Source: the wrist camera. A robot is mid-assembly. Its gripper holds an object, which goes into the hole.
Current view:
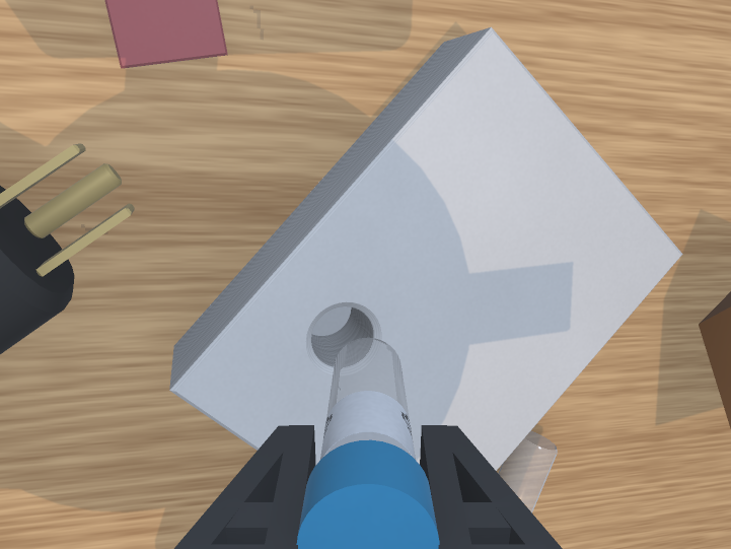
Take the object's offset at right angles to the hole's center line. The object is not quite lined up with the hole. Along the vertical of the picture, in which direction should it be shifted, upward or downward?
Downward

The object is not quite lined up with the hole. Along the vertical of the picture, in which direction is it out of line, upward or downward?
Upward

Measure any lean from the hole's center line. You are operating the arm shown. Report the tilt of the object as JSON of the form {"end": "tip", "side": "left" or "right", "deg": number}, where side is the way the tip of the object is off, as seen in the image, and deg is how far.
{"end": "tip", "side": "right", "deg": 15.4}
